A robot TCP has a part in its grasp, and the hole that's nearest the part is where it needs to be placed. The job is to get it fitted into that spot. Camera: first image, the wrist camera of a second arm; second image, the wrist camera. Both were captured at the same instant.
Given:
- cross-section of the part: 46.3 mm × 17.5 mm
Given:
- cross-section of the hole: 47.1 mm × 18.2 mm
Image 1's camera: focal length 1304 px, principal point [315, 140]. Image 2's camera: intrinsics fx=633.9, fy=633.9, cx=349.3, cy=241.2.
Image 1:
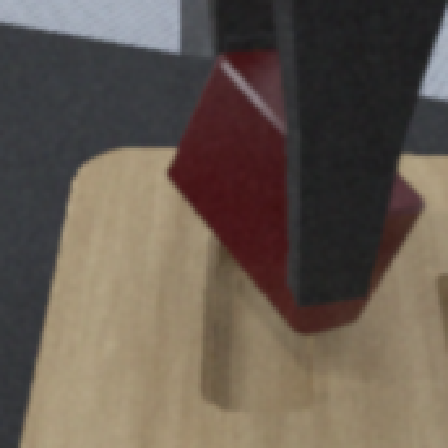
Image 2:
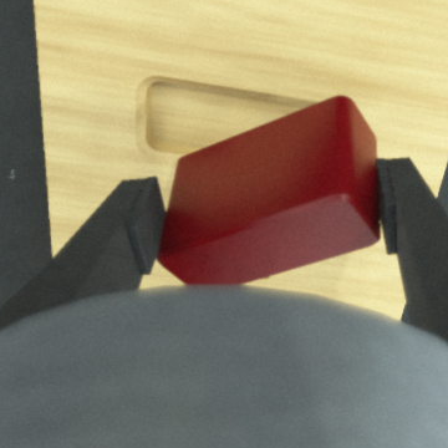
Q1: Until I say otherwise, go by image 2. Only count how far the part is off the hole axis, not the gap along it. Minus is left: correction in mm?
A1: -8.1 mm
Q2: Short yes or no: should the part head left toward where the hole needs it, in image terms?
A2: Yes
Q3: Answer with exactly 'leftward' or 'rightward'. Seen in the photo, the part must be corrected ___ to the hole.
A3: leftward
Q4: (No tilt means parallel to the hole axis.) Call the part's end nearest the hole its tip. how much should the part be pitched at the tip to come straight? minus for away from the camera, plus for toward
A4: -20°
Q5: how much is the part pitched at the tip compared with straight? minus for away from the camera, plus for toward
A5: +20°
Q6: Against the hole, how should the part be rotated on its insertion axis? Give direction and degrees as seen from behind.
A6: Clockwise 38°
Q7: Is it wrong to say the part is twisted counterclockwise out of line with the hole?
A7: No
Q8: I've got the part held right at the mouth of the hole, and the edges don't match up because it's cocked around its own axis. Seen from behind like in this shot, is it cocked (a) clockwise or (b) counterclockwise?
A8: b
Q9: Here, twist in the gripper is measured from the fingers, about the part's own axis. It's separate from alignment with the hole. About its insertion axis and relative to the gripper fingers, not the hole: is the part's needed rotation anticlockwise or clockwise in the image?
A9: clockwise
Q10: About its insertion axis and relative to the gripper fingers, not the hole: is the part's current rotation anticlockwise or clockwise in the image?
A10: anticlockwise
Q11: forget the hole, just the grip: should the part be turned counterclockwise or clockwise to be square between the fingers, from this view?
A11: clockwise
